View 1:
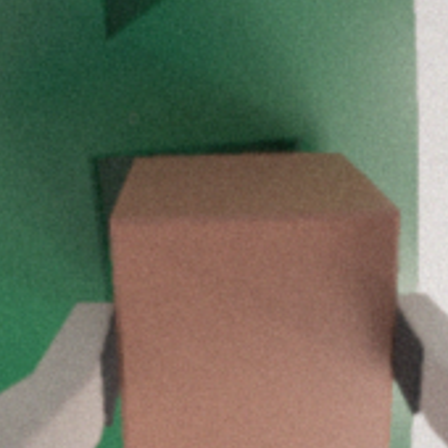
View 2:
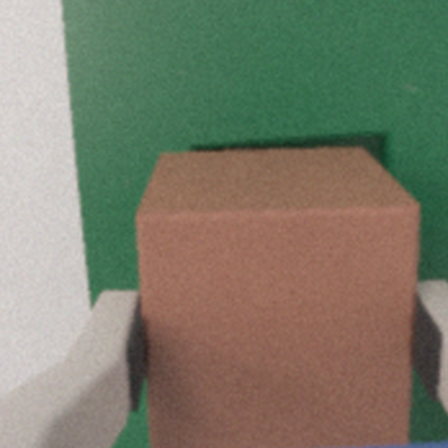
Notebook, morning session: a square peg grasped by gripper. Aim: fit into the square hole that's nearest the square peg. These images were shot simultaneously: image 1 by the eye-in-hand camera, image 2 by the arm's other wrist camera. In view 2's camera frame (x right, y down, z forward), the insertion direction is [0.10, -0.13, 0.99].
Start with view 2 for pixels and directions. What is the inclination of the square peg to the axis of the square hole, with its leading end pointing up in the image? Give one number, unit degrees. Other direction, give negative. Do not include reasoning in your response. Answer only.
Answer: 5
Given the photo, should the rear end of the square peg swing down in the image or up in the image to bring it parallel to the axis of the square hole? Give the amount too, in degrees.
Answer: up, 5°
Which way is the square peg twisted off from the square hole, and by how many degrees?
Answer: Clockwise, 3°
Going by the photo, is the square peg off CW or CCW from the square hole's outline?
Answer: It's off 3° CW.
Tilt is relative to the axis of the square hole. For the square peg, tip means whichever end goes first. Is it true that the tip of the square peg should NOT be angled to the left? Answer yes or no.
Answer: yes
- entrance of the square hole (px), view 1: (203, 245)
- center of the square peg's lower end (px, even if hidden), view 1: (240, 253)
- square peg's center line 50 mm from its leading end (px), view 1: (257, 350)
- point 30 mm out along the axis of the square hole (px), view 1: (214, 308)
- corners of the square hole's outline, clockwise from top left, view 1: (93, 160), (296, 141), (303, 324), (115, 342)
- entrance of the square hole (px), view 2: (297, 238)
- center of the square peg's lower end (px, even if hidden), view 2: (263, 246)
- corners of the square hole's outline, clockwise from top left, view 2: (193, 149), (387, 135), (396, 323), (209, 336)
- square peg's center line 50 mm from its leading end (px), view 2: (280, 342)
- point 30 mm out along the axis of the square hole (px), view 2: (303, 268)
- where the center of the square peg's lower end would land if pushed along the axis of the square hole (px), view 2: (263, 240)
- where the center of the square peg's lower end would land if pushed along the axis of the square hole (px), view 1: (237, 242)
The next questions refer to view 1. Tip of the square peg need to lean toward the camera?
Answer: Yes
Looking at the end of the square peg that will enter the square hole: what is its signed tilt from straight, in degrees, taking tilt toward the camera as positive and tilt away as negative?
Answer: -6°
